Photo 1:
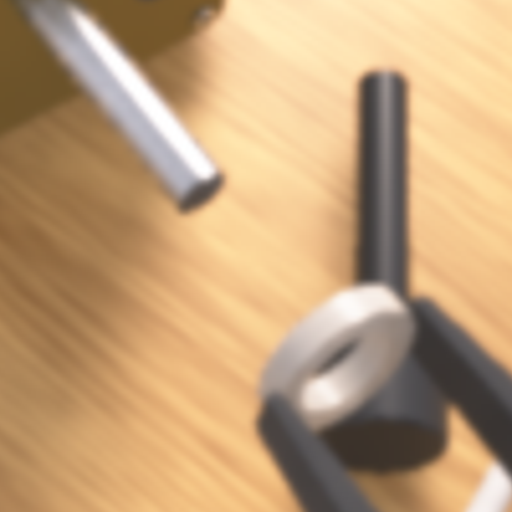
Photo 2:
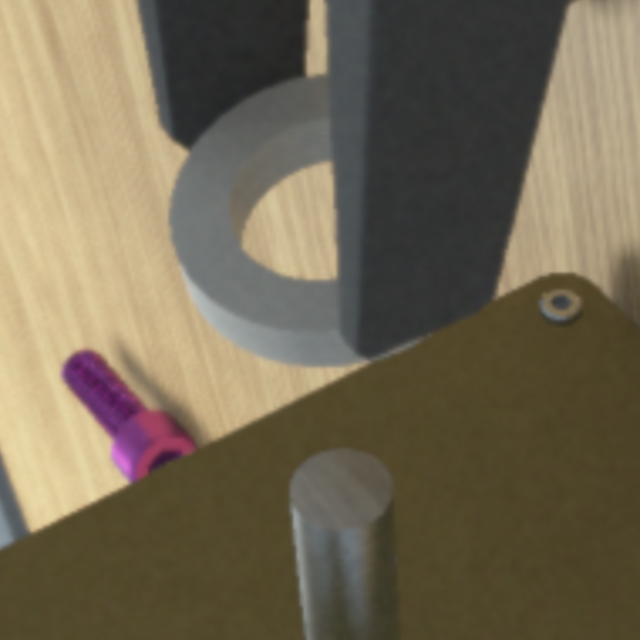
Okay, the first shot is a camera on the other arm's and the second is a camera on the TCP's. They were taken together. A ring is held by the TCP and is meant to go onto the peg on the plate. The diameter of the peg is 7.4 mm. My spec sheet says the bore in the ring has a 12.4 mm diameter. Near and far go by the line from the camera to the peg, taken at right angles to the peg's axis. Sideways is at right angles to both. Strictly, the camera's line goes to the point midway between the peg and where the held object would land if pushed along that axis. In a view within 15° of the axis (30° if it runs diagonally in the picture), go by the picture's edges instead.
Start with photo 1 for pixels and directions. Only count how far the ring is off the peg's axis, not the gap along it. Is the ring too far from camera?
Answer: Yes

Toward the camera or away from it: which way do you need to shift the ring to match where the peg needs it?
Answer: Toward

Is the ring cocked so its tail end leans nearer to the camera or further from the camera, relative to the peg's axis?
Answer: Nearer

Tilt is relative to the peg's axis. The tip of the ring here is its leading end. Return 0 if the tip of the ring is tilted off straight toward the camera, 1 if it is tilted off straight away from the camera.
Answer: 1
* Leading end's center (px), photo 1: (325, 348)
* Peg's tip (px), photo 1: (202, 193)
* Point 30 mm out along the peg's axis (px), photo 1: (352, 376)
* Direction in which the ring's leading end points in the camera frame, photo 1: [-0.53, -0.61, 0.59]
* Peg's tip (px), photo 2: (341, 489)
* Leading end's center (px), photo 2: (338, 237)
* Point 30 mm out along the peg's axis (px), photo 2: (317, 189)
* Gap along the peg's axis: 24.9 mm
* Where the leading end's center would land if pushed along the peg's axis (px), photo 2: (355, 479)
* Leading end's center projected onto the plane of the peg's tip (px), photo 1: (202, 198)

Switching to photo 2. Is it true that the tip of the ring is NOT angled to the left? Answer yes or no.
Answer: yes

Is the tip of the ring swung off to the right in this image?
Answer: Yes.

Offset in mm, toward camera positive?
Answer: -0.8 mm

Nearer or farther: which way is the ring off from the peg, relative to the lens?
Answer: Farther
